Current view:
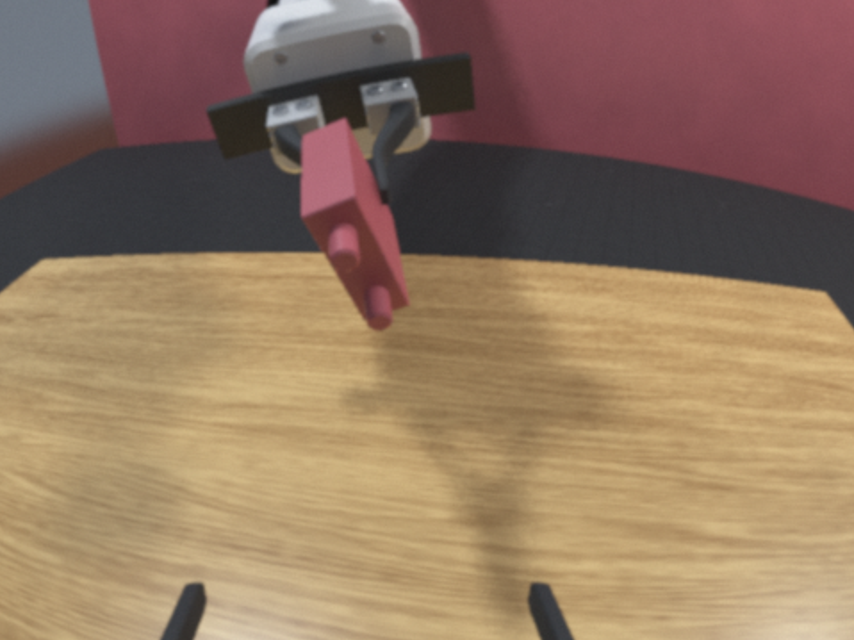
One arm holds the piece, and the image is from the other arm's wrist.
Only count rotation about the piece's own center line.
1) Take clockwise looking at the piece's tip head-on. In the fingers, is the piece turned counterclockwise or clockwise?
counterclockwise

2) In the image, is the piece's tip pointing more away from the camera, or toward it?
toward

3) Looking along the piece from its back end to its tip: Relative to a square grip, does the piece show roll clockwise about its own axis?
yes
